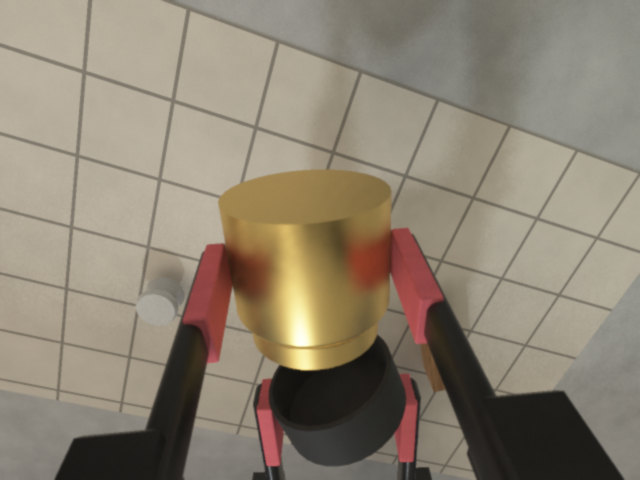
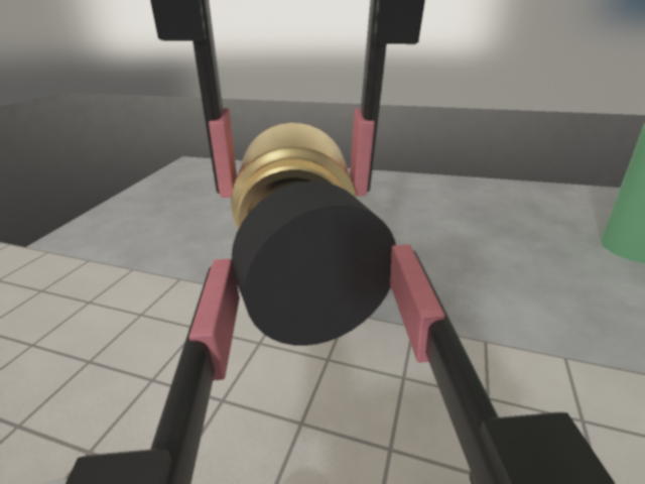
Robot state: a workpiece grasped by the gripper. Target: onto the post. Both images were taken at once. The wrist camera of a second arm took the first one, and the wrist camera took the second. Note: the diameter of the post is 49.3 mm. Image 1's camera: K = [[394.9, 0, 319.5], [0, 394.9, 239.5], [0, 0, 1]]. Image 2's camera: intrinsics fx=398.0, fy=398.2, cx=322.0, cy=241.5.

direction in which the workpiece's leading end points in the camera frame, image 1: [-0.37, -0.84, -0.41]
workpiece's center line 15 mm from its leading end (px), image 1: (340, 395)
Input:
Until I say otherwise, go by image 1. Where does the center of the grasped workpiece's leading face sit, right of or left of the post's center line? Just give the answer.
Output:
right
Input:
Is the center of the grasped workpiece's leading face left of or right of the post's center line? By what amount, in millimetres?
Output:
3.8 mm right
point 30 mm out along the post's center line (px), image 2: (294, 259)
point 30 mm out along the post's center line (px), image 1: (319, 384)
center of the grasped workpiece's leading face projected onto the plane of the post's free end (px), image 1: (324, 326)
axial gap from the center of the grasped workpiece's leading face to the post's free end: 23.6 mm
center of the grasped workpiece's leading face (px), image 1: (327, 371)
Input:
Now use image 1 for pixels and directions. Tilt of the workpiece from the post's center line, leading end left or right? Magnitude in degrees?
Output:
18 degrees left
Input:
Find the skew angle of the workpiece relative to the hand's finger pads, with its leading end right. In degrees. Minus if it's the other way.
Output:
-18
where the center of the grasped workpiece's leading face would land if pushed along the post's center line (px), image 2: (303, 222)
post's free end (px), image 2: (294, 222)
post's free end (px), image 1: (315, 327)
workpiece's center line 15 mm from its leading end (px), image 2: (318, 271)
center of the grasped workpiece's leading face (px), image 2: (304, 250)
